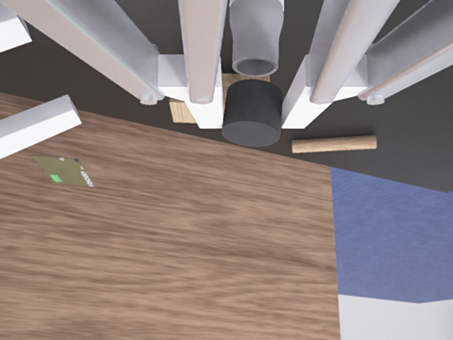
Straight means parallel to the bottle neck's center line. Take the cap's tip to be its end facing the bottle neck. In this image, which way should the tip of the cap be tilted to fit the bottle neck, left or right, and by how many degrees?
Left, 4 degrees
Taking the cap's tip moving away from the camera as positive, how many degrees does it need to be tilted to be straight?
-10°
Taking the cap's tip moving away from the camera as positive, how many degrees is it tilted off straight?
10°
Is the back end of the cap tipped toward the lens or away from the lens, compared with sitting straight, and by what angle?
Toward the lens, 10°
